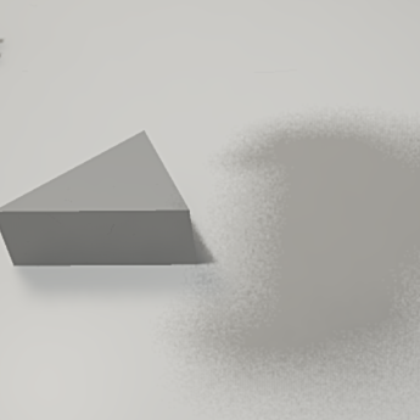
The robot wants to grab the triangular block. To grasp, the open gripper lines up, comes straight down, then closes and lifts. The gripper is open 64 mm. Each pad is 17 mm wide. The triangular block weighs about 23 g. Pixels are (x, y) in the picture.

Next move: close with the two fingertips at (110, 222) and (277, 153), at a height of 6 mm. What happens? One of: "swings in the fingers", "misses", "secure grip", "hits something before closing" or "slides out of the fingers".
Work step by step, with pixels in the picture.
Way in: a finger hits the triangular block at (107, 201).
Answer: hits something before closing
